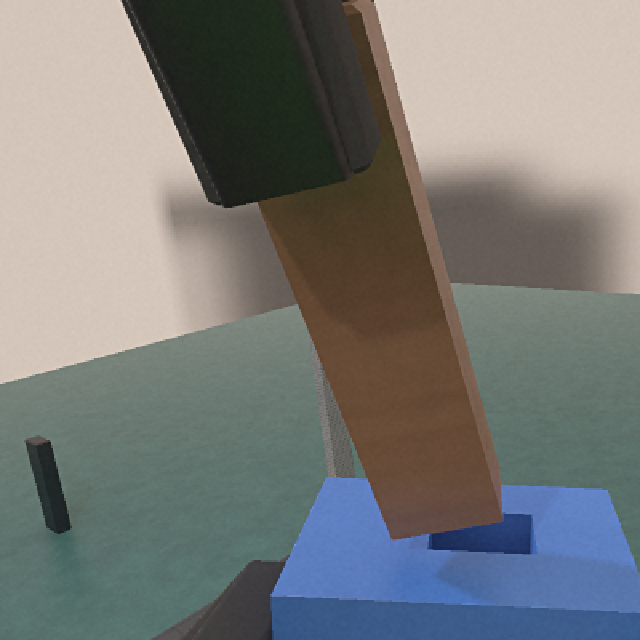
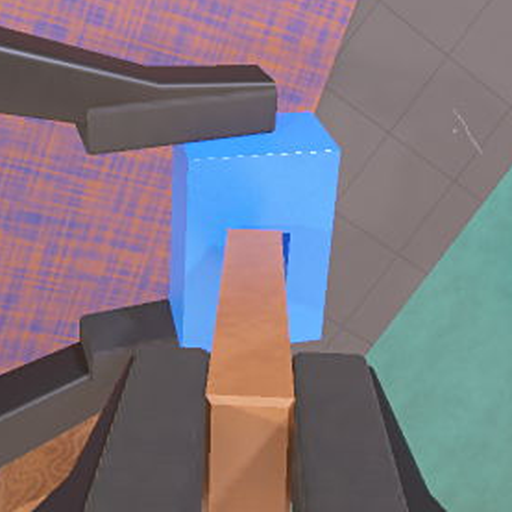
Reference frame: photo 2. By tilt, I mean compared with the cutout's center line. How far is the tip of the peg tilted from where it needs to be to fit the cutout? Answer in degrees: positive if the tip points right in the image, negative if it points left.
+8°
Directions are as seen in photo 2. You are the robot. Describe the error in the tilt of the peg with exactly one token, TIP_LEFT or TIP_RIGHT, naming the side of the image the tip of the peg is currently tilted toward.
TIP_RIGHT
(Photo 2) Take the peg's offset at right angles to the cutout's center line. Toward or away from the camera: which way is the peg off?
Toward the camera
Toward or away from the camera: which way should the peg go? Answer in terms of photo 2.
Away from the camera
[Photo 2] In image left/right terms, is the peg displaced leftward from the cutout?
Yes
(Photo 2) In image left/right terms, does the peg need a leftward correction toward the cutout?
No
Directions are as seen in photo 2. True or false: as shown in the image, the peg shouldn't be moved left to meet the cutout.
True
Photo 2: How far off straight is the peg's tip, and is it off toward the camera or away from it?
20°, away from the camera
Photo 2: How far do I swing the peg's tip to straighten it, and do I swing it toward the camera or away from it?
20°, toward the camera
